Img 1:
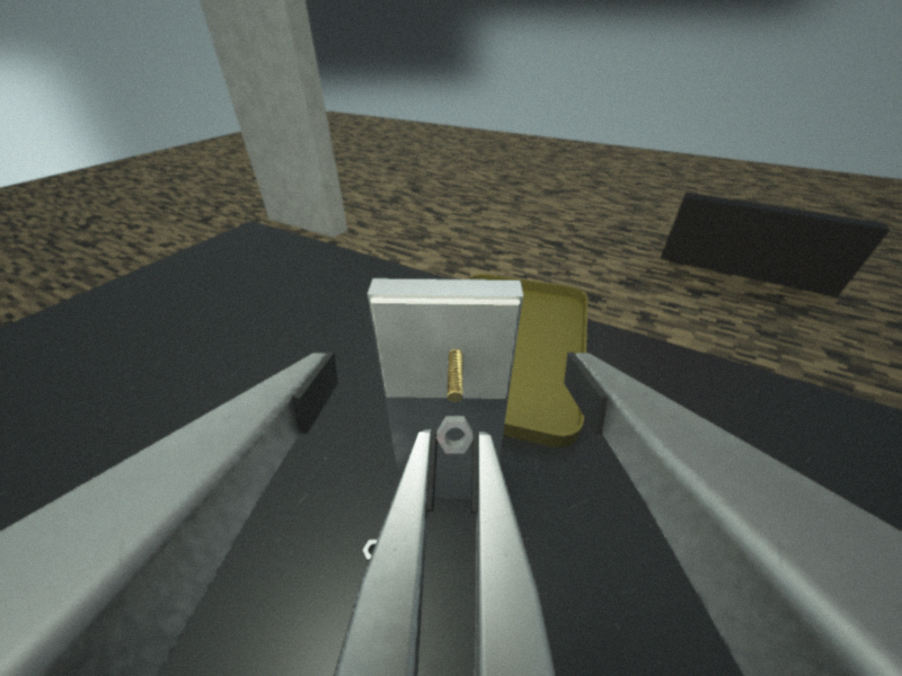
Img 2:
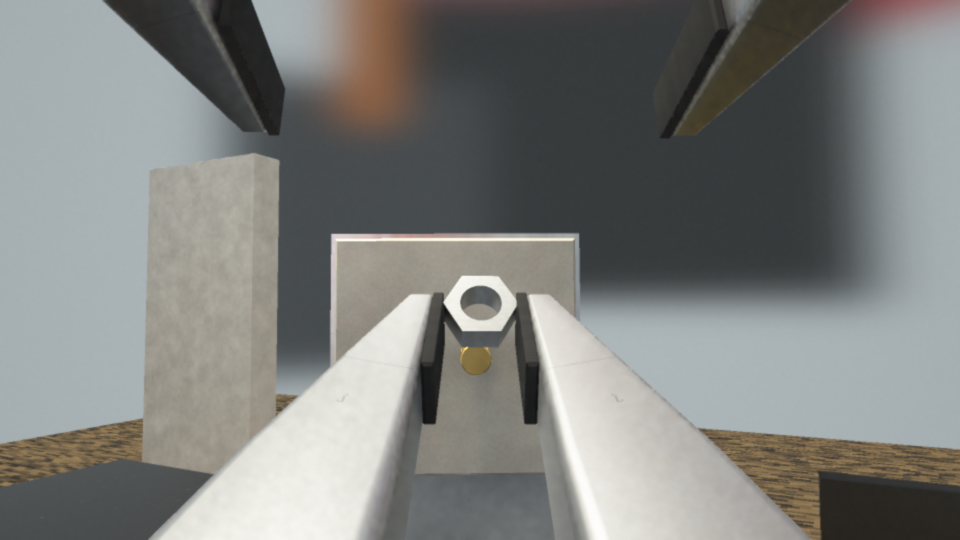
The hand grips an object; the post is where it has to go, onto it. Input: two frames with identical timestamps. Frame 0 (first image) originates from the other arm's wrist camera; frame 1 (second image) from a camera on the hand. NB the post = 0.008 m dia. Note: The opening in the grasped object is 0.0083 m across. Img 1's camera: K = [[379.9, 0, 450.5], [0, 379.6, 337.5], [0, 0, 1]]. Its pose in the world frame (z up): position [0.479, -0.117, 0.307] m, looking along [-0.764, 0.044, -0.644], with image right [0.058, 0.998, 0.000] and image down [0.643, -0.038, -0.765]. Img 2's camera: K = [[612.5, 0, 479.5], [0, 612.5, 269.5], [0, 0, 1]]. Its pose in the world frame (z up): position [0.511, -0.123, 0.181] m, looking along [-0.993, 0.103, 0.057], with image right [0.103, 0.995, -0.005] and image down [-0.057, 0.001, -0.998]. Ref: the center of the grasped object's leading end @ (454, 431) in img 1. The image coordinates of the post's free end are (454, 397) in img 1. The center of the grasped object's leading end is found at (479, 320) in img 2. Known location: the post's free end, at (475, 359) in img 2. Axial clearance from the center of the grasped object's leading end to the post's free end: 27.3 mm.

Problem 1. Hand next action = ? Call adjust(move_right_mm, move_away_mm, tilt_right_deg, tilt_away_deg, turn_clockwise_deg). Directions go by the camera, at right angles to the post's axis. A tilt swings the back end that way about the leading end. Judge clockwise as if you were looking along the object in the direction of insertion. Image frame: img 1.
adjust(-0.3, 10.4, -2, 33, 0)
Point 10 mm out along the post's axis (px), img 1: (454, 413)
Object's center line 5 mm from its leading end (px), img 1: (455, 436)
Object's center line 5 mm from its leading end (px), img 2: (480, 307)
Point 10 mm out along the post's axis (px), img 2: (476, 363)
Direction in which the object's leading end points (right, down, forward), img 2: [-0.05, 0.59, 0.81]
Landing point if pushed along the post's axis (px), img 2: (477, 317)
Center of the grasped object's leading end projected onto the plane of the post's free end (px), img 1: (455, 382)
